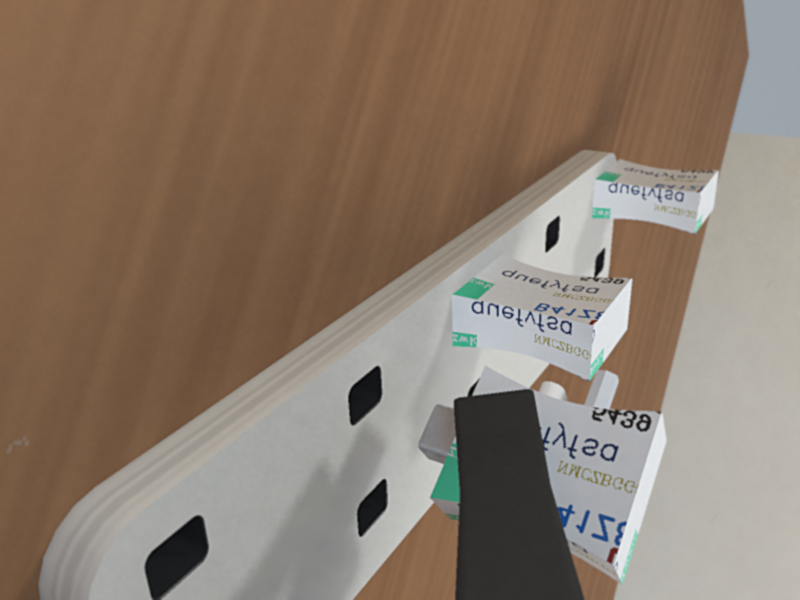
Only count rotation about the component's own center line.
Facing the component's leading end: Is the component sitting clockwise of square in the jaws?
Yes
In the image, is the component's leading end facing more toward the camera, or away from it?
Away
